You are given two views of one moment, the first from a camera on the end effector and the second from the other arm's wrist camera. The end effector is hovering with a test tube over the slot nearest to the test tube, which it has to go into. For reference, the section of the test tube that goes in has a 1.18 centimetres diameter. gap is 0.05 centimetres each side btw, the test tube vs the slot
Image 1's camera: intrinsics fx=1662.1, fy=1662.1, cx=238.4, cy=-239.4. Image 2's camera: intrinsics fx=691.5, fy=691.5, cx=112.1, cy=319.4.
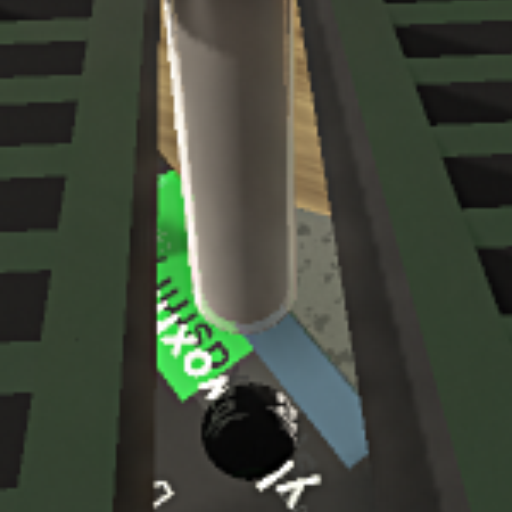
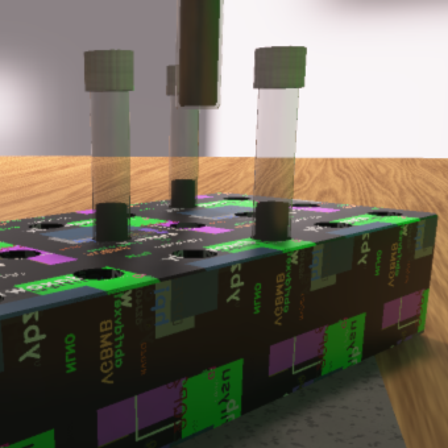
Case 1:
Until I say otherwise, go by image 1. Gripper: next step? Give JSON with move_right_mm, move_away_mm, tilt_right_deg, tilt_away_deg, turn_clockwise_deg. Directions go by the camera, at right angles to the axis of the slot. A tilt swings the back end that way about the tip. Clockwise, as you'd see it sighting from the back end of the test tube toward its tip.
{"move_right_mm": -0.3, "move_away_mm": 0.0, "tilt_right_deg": 0, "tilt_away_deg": 0, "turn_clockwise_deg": 0}
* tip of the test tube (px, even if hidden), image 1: (245, 289)
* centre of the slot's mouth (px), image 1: (250, 430)
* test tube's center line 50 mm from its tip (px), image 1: (230, 31)
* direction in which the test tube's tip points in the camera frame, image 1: [0.03, 0.70, 0.71]
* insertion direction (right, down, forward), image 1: [0.03, 0.70, 0.71]
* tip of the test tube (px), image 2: (197, 109)
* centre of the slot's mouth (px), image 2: (194, 253)
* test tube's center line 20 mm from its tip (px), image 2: (199, 27)
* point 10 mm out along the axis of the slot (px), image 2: (195, 218)
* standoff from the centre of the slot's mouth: 39 mm
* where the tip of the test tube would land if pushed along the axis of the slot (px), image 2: (194, 254)
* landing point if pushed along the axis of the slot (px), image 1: (252, 430)
